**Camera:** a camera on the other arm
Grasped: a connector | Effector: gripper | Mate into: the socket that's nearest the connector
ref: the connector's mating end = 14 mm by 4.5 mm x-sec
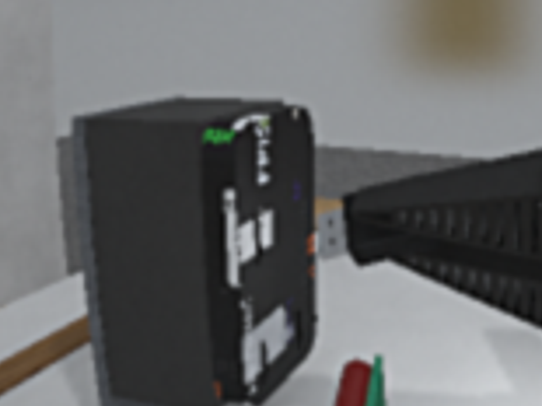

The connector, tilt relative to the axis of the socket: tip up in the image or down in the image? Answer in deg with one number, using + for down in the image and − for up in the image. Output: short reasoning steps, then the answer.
Tip at (320, 239)
10 mm back along its center line: (352, 230)
If it were straight, that would be at (353, 242)
The difference has a component of 11.7 px up in the image
At about 3.54 px/mm, that's 11.7 / 3.54 = 3.3 mm
Its rear end leans asin(3.3 / 10) = 19° that way, so its tip points down in the image
Answer: 19
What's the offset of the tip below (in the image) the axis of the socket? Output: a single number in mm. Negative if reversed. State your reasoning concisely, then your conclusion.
Tip at (320, 239), socket at (257, 241)
Gap along the axis ≈ 19.7 mm
Pushed straight in, it lands at (257, 234)
Its miss has a component of 7.1 px up in the image
Scale that way ≈ 3.41 px/mm
Offset = 7.1 / 3.41 = 2.1 mm
Answer: -2.1
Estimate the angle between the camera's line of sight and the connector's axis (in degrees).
75 deg
